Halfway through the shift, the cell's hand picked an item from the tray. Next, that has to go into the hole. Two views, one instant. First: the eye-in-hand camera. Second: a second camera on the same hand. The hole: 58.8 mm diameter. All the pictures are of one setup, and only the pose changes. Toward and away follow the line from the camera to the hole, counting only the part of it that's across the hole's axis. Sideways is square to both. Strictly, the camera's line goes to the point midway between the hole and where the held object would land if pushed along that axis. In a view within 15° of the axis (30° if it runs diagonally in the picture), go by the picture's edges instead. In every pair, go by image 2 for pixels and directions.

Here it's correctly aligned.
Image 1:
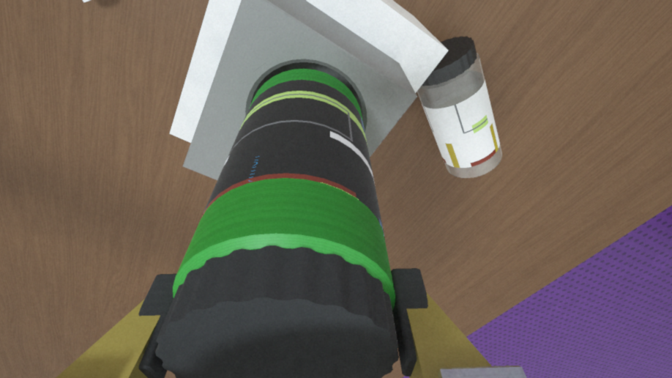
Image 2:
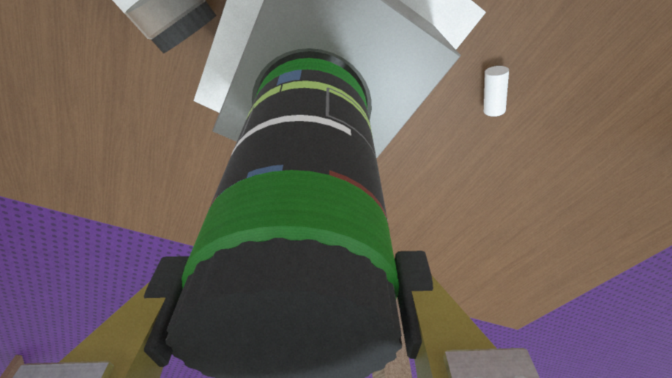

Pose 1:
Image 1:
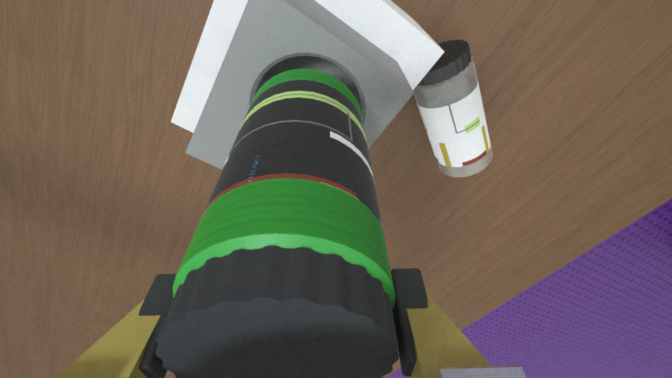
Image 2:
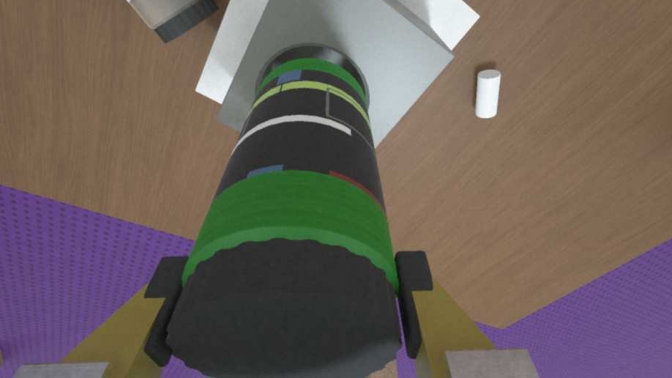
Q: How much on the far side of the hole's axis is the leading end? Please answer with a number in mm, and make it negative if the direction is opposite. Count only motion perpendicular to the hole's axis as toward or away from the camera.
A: -0.3
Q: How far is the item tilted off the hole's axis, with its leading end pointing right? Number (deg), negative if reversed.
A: 0
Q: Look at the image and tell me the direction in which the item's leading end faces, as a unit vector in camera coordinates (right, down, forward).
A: [-0.03, -0.64, 0.77]
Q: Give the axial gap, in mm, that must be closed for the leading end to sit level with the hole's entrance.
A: 11.7 mm

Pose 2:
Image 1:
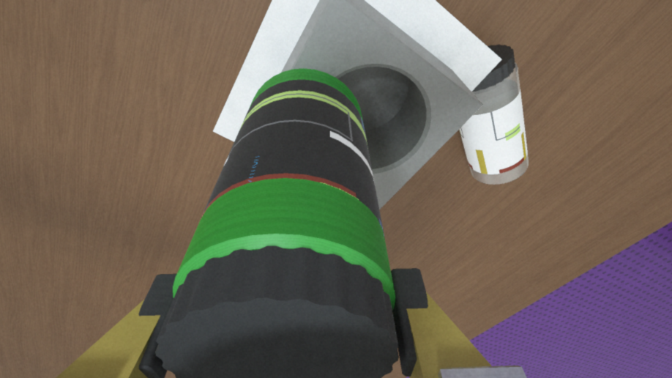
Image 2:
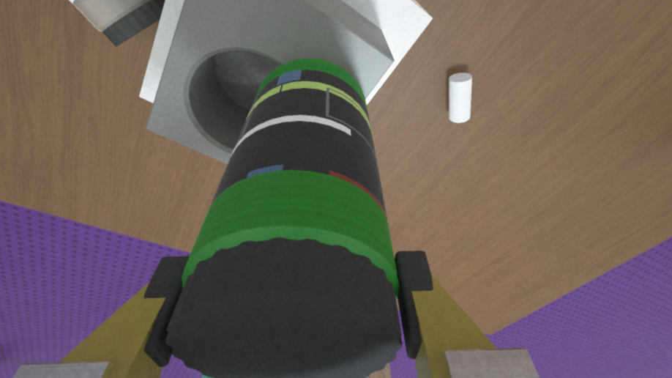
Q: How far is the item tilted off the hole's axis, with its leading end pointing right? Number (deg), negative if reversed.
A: 0
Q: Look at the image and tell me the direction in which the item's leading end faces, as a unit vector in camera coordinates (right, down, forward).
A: [-0.03, -0.64, 0.77]
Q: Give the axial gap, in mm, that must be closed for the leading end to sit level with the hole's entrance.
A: 0.1 mm

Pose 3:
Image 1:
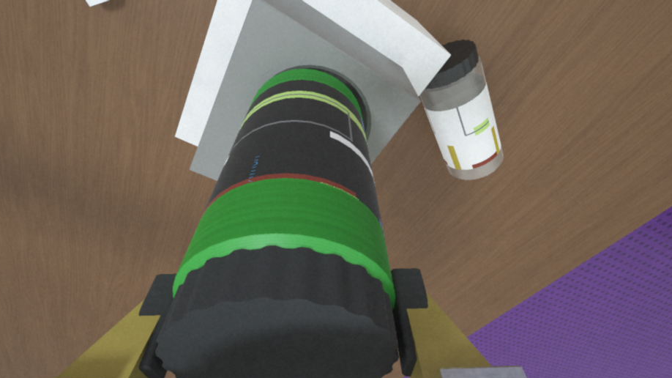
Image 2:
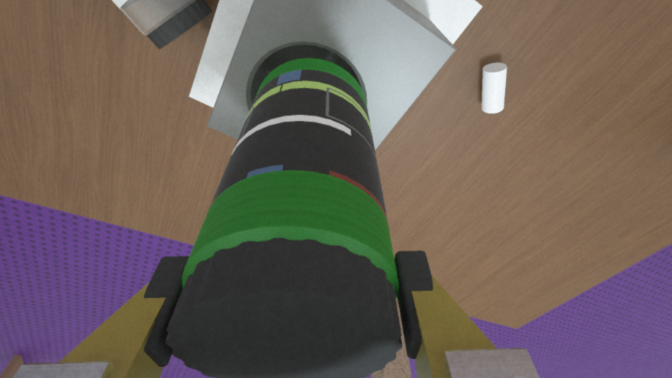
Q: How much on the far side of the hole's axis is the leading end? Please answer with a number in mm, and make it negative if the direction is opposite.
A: 2.4
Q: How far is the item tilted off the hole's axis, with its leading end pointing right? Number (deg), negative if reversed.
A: 0
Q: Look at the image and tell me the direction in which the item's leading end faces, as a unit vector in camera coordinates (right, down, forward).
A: [-0.03, -0.64, 0.77]
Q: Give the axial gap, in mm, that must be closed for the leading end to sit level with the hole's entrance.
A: 3.4 mm

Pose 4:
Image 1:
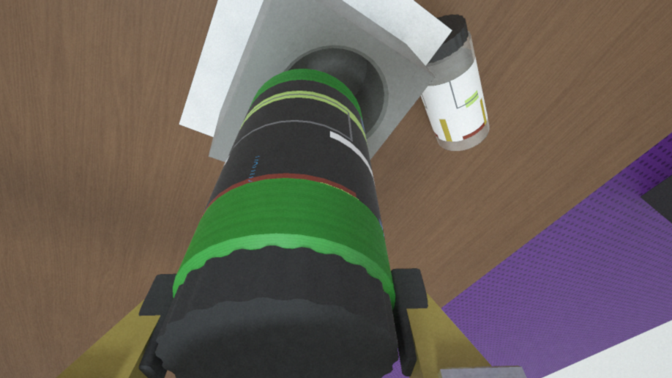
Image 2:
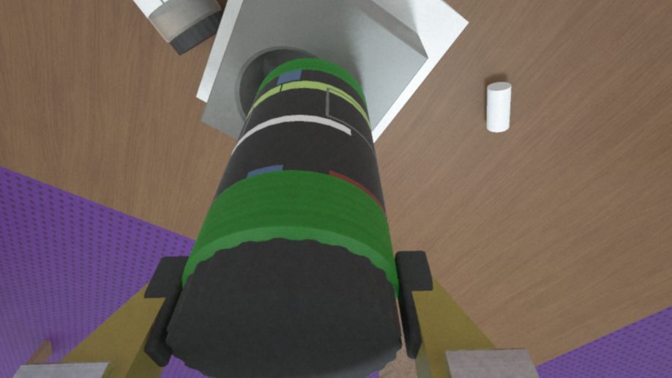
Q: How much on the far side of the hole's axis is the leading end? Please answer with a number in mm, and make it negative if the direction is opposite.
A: -9.0
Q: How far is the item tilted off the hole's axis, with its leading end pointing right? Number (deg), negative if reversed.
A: -7
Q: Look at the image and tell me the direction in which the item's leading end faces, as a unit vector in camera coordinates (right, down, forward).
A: [-0.03, -0.64, 0.77]
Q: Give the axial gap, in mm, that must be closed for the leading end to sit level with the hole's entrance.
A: 13.3 mm

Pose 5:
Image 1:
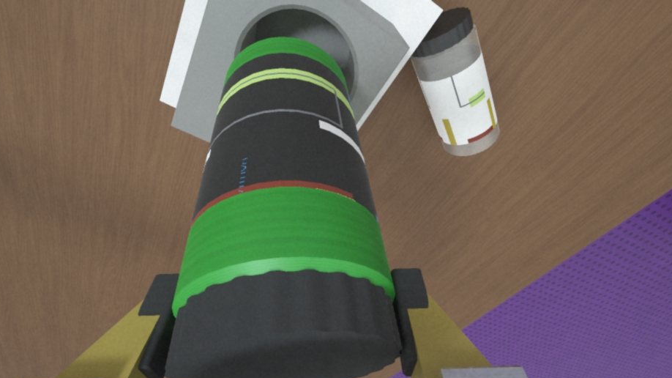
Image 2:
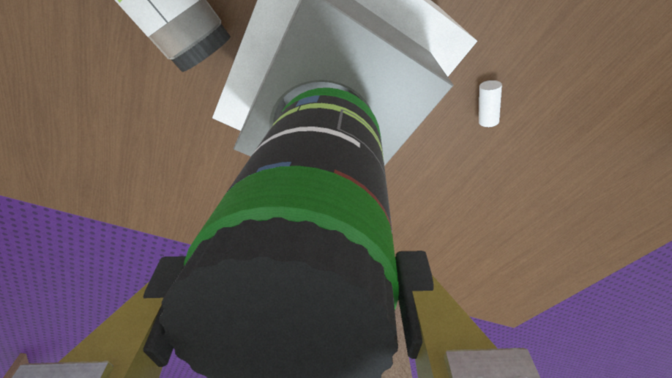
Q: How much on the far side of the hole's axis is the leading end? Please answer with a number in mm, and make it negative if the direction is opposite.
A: -4.7
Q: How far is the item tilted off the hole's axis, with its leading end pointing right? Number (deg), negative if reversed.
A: 5
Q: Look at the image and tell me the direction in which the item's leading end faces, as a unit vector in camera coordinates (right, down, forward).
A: [0.05, -0.51, 0.86]
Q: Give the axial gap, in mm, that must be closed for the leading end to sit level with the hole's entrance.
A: 15.8 mm
